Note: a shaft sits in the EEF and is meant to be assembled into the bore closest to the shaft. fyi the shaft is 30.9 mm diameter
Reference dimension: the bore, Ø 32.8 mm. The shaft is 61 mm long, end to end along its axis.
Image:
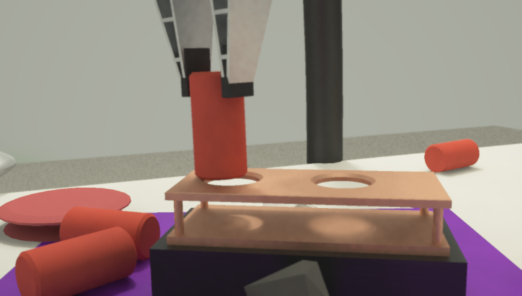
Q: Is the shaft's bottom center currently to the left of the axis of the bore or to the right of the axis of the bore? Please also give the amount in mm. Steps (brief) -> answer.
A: Bottom at (221, 175), bore at (231, 177)
Gap along the axis ≈ 0.7 mm
Pushed straight in, it lands at (221, 177)
Its miss has a component of 10.4 px to the left
Scale that way ≈ 1.71 px/mm
Offset = 10.4 / 1.71 = 6.1 mm
Final answer: left, 6.1 mm

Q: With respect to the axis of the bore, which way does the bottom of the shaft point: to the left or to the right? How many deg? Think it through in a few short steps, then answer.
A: Bottom at (221, 175)
50 mm back along its center line: (217, 90)
If it were straight, that would be at (219, 90)
The difference has a component of 1.9 px to the left
At about 1.75 px/mm, that's 1.9 / 1.75 = 1.1 mm
Its rear end leans asin(1.1 / 50) = 1° that way, so its bottom points to the right
Final answer: right, 1°
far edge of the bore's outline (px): (231, 171)
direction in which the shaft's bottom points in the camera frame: [0.04, 0.99, 0.15]
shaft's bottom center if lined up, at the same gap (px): (231, 176)
